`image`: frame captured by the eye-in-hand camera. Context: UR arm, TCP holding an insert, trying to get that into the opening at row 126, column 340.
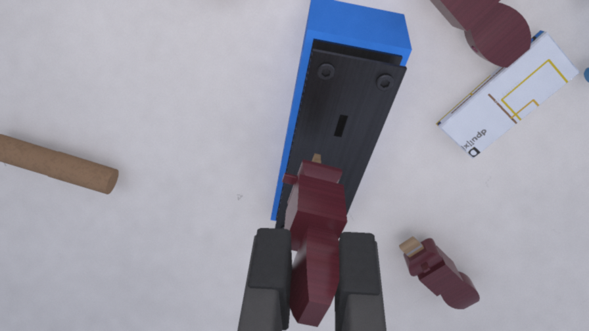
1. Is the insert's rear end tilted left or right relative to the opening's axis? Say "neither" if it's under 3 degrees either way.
neither

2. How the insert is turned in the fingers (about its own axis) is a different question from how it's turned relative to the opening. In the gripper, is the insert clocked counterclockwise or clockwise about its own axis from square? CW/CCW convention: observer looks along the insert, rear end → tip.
Clockwise

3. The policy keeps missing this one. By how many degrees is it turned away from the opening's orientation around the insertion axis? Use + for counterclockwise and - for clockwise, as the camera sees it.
-6°

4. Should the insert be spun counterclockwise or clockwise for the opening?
Counterclockwise

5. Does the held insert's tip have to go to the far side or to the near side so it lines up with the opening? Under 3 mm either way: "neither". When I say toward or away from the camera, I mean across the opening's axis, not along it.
Near side

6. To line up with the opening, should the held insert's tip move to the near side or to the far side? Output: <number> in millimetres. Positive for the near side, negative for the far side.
8

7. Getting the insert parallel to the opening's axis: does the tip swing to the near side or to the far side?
Near side

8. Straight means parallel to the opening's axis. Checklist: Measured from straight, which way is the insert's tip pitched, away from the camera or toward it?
The tip is pitched 5° away from the camera.

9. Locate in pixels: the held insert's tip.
[313, 163]

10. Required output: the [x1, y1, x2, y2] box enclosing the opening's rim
[333, 114, 348, 137]

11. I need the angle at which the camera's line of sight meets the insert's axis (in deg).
36

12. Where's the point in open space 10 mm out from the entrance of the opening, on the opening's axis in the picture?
[341, 143]

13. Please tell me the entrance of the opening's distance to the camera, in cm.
13.1 cm

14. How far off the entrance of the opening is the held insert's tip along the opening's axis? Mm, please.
11 mm

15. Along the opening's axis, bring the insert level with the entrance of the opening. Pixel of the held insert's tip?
[314, 144]

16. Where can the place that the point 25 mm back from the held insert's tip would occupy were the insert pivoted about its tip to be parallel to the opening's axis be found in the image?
[312, 217]
